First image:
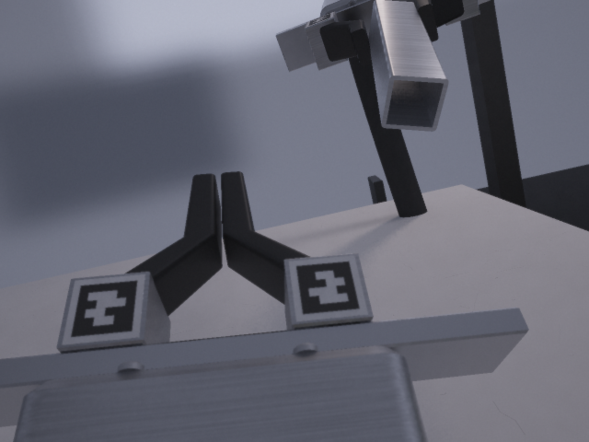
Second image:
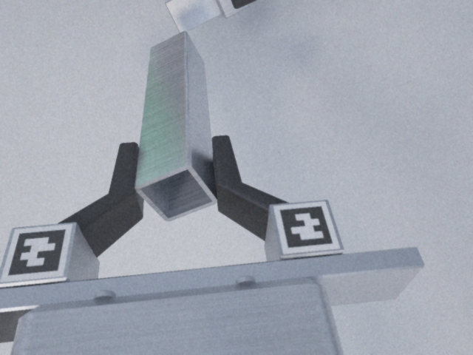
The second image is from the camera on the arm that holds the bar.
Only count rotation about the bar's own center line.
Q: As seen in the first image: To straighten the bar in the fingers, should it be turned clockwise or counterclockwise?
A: Counterclockwise
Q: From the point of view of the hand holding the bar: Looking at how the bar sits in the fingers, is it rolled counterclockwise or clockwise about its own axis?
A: Counterclockwise
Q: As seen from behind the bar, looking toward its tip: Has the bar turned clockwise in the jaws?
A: No
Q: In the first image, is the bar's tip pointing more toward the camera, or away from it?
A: Toward
